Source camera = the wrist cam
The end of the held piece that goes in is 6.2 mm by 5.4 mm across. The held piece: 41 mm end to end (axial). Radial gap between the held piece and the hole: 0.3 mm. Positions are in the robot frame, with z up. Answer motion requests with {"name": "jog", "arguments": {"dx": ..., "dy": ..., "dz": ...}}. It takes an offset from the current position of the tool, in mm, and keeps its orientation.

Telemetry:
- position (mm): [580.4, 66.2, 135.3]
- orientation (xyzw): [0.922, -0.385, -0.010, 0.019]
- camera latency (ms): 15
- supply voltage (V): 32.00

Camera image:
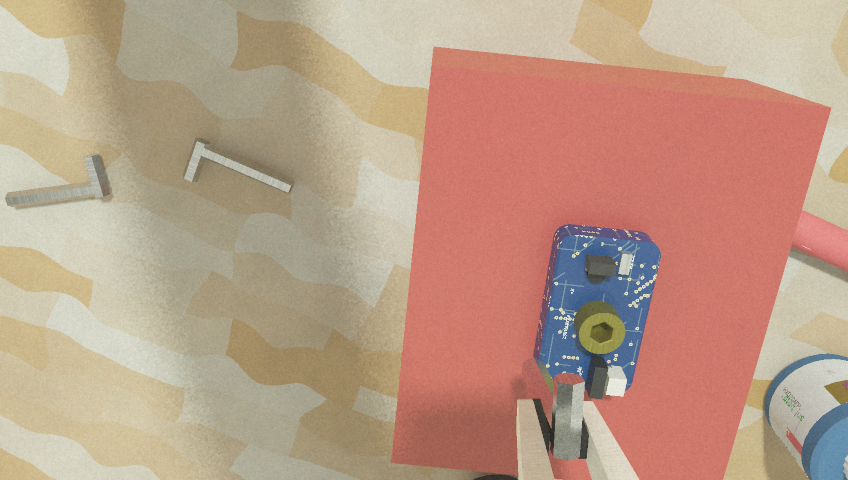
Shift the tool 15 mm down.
{"name": "jog", "arguments": {"dx": 0.0, "dy": 0.0, "dz": -15.0}}

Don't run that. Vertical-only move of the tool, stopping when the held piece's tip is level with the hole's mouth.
{"name": "jog", "arguments": {"dx": 0.0, "dy": 0.0, "dz": -29.0}}
